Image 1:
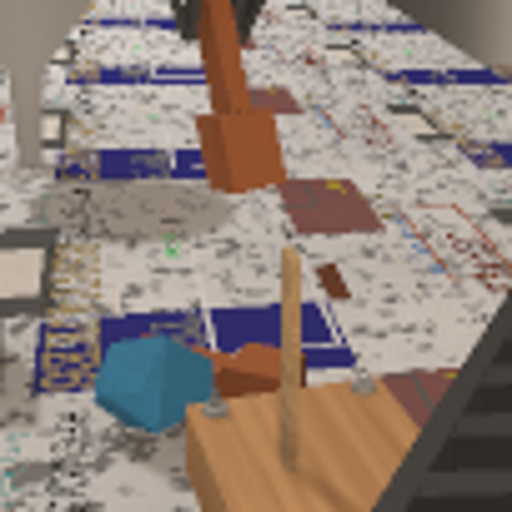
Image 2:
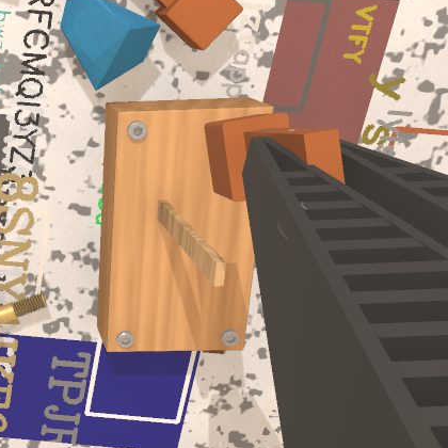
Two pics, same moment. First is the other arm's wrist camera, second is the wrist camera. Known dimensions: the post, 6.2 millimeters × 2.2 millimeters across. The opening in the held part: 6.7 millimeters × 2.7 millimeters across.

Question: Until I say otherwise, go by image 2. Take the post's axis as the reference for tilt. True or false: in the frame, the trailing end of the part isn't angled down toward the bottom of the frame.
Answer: True
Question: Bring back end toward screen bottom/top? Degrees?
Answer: Toward screen bottom, 12°
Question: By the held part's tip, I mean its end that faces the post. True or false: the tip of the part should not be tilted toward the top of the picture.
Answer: False
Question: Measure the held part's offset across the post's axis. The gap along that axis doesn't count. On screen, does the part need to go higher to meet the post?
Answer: No
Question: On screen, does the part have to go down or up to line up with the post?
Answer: Down
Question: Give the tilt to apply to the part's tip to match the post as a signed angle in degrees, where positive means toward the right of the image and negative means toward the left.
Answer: -9°
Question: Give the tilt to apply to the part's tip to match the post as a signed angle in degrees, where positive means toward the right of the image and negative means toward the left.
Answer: -9°
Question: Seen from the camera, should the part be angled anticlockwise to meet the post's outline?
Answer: No
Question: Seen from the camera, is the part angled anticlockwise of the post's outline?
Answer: Yes
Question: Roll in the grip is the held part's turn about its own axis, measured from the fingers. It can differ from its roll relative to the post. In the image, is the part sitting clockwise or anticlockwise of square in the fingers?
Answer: anticlockwise
